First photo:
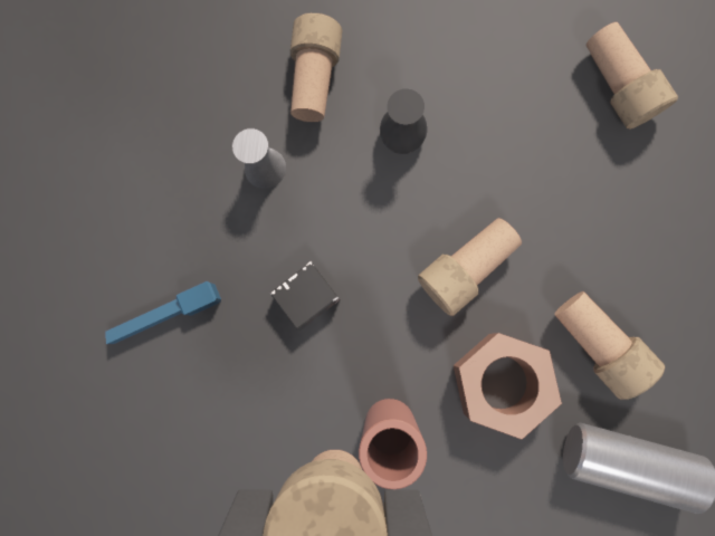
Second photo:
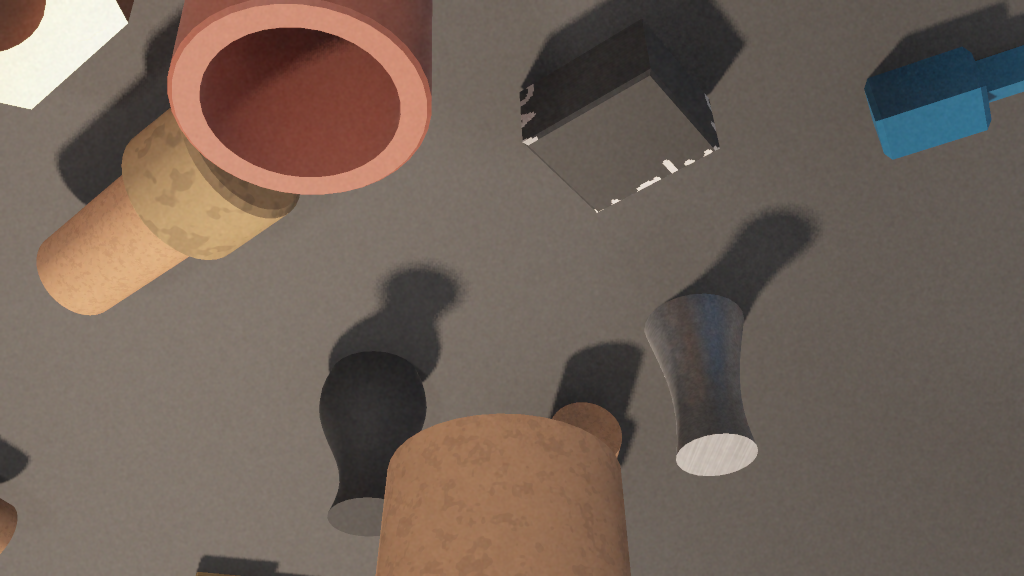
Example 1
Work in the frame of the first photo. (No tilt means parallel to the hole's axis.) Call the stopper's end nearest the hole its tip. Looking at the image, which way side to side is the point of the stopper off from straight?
Left

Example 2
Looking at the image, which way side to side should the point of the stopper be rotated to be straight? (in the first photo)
Right

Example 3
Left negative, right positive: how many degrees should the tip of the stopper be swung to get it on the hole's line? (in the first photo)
2°

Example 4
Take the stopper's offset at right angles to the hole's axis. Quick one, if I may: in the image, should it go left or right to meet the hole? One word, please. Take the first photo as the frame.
right

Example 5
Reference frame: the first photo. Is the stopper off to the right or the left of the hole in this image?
The left

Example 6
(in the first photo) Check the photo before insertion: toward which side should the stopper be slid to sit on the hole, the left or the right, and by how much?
The right, 16.4 mm
